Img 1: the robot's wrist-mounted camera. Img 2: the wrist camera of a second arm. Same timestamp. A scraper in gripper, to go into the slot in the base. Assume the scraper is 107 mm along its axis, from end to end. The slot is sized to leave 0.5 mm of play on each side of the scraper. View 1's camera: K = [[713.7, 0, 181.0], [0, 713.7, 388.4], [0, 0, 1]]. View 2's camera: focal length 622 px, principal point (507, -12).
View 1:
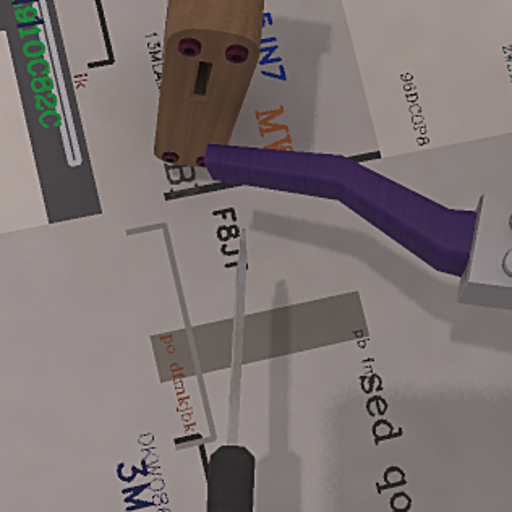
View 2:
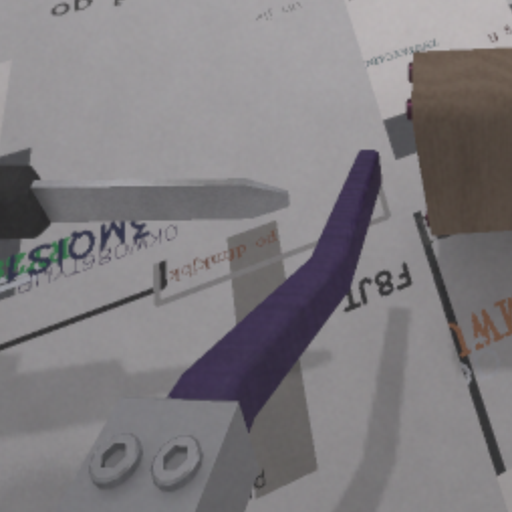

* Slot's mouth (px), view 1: (202, 82)
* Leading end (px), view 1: (242, 233)
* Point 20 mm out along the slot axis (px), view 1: (193, 175)
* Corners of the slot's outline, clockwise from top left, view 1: (199, 63), (212, 65), (204, 99), (192, 97)
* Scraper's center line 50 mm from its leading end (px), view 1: (231, 464)
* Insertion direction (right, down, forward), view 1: [0.09, -0.99, 0.08]
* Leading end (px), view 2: (288, 198)
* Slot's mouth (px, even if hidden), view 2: (419, 121)
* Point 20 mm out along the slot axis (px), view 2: (327, 126)
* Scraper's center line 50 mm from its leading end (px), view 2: (26, 202)
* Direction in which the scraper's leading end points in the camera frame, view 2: [0.98, 0.04, 0.17]
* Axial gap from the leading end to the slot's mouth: 28.1 mm
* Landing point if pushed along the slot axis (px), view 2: (421, 190)
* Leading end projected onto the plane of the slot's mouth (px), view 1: (254, 107)

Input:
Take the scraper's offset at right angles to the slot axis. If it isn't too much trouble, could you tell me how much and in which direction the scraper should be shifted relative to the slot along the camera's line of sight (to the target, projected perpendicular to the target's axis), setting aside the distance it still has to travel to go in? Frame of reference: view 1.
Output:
9.1 mm toward the camera

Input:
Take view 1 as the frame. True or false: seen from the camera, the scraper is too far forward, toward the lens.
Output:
False

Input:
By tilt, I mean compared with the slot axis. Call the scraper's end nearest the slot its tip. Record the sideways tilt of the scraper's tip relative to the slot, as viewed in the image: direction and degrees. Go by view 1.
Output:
Left, 2°

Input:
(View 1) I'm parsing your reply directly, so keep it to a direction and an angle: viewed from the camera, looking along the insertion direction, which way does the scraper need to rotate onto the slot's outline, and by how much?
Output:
clockwise 7°

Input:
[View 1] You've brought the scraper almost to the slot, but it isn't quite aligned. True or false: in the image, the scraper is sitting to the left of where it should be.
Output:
False

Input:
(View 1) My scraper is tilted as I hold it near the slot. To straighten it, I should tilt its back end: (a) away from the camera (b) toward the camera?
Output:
a
